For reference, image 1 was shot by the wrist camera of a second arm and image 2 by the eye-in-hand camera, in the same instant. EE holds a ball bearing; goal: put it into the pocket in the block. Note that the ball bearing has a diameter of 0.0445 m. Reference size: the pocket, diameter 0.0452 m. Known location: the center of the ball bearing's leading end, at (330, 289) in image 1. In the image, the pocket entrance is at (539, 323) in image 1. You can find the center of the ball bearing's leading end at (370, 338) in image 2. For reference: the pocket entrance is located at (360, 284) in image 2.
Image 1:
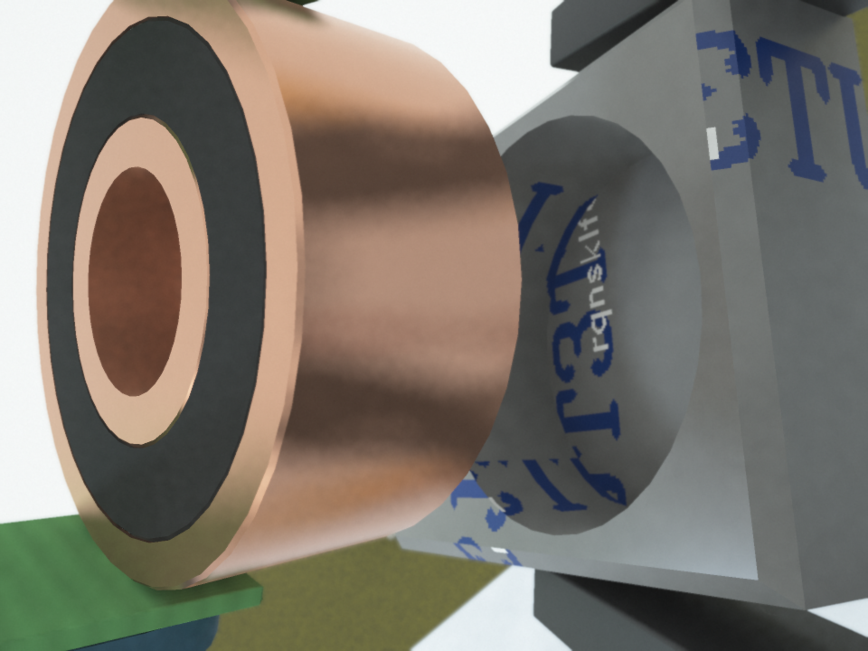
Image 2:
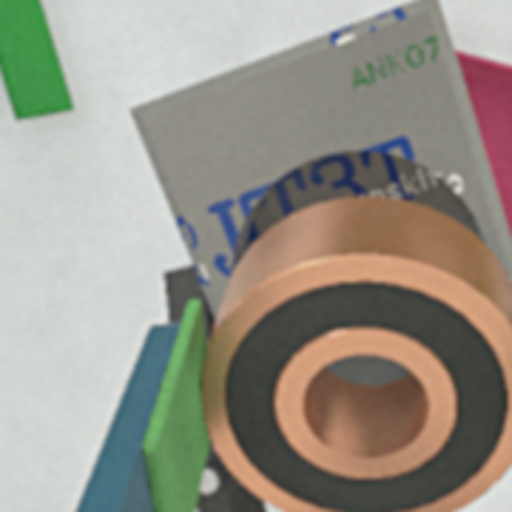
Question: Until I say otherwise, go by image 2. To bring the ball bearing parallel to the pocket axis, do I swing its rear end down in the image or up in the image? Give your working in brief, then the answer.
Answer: Leading end at (370, 338)
10 mm back along its center line: (367, 374)
If it were straight, that would be at (369, 357)
The difference has a component of 18.2 px down in the image
At about 6.88 px/mm, that's 18.2 / 6.88 = 2.6 mm
Its rear end leans asin(2.6 / 10) = 15° that way, so its leading end points up in the image
=> Up
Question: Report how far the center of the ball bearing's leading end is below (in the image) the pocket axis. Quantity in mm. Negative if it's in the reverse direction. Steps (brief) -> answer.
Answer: Leading end at (370, 338), pocket at (360, 284)
Gap along the axis ≈ 25.8 mm
Pushed straight in, it lands at (372, 299)
Its miss has a component of 14.8 px down in the image
Scale that way ≈ 5.67 px/mm
Offset = 14.8 / 5.67 = 2.6 mm
=> 2.6
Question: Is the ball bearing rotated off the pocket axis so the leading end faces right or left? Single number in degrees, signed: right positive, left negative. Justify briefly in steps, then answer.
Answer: Leading end at (370, 338)
10 mm back along its center line: (367, 374)
If it were straight, that would be at (369, 357)
The difference has a component of 1.2 px left
At about 7.18 px/mm, that's 1.2 / 7.18 = 0.2 mm
Its rear end leans asin(0.2 / 10) = 1° that way, so its leading end points right
=> 1
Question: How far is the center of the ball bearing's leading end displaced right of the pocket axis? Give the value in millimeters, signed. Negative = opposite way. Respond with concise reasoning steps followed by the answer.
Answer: Leading end at (370, 338), pocket at (360, 284)
Gap along the axis ≈ 25.8 mm
Pushed straight in, it lands at (372, 299)
Its miss has a component of 12.0 px right
Scale that way ≈ 5.76 px/mm
Offset = 12.0 / 5.76 = 2.1 mm
=> 2.1
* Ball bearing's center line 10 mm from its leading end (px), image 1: (230, 285)
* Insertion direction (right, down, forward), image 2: [0.02, -0.33, 0.94]
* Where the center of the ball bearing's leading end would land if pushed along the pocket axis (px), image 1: (557, 308)
